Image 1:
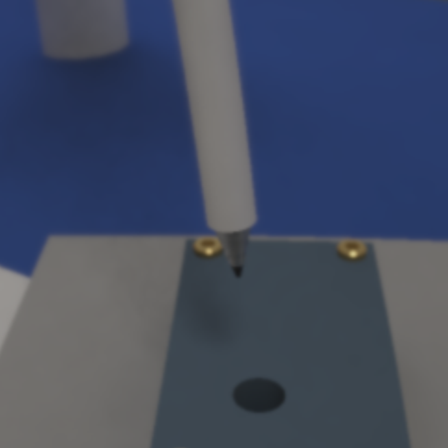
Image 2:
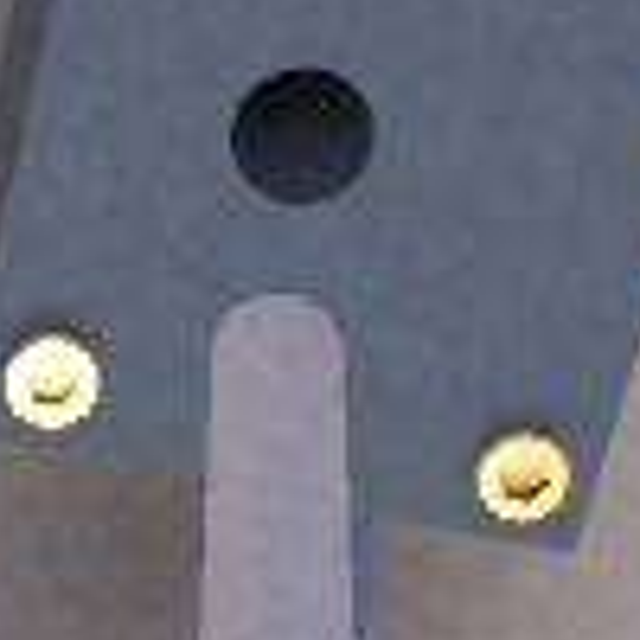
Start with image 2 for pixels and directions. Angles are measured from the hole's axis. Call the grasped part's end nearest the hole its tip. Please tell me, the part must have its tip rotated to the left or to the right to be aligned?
To the left.

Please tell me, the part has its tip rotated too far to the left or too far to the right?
Too far to the right.

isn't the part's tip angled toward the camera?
no

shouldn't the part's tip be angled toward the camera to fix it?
yes

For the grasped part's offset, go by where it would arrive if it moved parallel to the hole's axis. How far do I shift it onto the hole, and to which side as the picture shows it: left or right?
3.8 mm to the right

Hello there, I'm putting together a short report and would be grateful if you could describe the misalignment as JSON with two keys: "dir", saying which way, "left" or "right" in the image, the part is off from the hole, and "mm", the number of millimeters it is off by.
{"dir": "left", "mm": 3.8}
